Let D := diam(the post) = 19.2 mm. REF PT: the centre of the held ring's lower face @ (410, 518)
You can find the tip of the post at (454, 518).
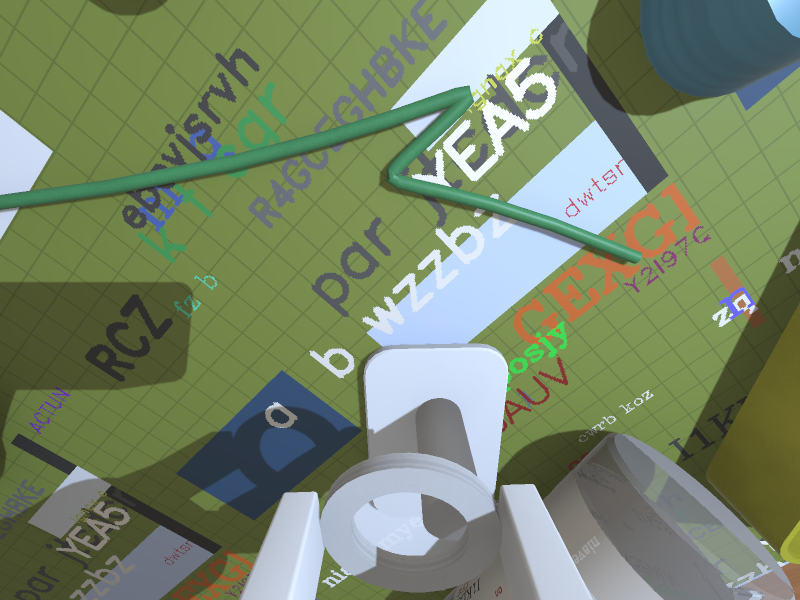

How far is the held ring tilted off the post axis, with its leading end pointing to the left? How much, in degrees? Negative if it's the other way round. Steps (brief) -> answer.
Leading end at (410, 518)
10 mm back along its center line: (409, 558)
If it were straight, that would be at (412, 558)
The difference has a component of 2.9 px to the left
At about 4.33 px/mm, that's 2.9 / 4.33 = 0.7 mm
Its rear end leans asin(0.7 / 10) = 4° that way, so its leading end points to the right
=> -4
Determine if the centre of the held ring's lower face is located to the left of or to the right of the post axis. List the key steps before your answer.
Leading end at (410, 518), post at (454, 518)
Gap along the axis ≈ 9.9 mm
Pushed straight on, it lands at (409, 484)
Its miss has a component of 41.9 px to the left
Scale that way ≈ 3.45 px/mm
Offset = 41.9 / 3.45 = 12.1 mm
=> Left
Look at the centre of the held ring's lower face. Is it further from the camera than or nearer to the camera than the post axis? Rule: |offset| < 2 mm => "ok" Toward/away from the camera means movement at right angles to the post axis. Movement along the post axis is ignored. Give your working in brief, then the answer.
Leading end at (410, 518), post at (454, 518)
Gap along the axis ≈ 9.9 mm
Pushed straight on, it lands at (409, 484)
Its miss has a component of 37.6 px nearer to the camera
Scale that way ≈ 2.47 px/mm
Offset = 37.6 / 2.47 = 15.2 mm
=> Nearer
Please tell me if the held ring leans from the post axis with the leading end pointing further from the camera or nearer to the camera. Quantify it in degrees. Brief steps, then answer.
Leading end at (410, 518)
10 mm back along its center line: (409, 558)
If it were straight, that would be at (412, 558)
The difference has a component of 0.0 px further from the camera
At about 2.87 px/mm, that's 0.0 / 2.87 = 0.0 mm
Its rear end leans asin(0.0 / 10) = 0° that way
=> 0°
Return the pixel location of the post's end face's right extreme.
(487, 515)
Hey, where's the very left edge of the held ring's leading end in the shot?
(326, 520)
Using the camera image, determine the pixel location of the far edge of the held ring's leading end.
(418, 573)
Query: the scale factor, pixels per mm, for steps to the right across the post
3.4
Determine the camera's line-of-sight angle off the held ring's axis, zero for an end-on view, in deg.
54°
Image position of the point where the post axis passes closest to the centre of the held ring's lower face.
(460, 553)
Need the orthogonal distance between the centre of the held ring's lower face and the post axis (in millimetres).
19.5 mm
